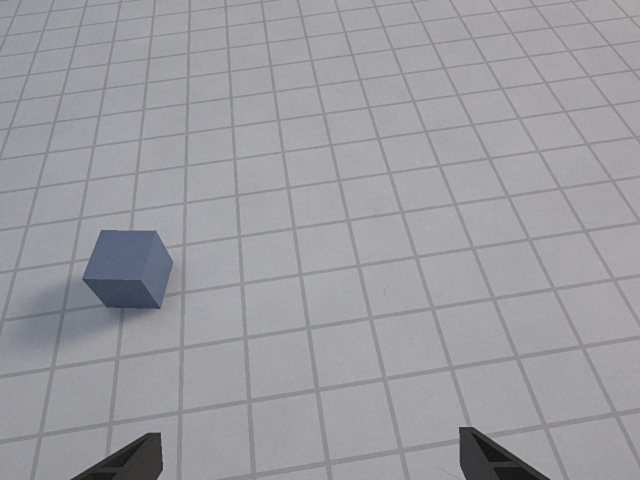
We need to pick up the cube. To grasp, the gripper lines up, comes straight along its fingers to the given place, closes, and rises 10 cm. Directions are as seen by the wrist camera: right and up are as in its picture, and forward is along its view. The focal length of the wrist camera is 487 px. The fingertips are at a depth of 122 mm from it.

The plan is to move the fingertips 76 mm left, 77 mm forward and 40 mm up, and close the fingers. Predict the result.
It's held firmly, and lifts cleanly.
